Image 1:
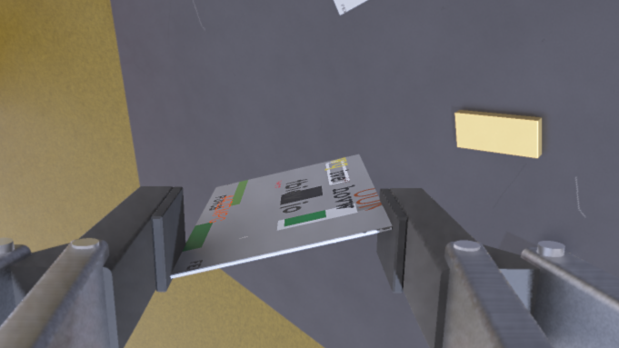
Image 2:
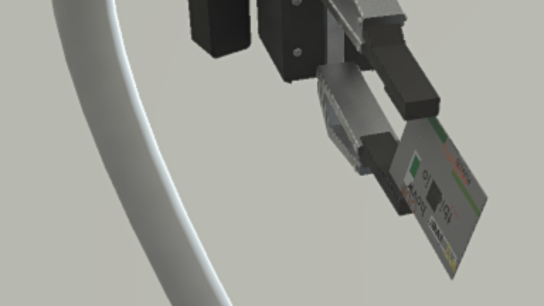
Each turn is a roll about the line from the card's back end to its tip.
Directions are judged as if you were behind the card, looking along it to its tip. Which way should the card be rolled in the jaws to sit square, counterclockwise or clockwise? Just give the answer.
clockwise
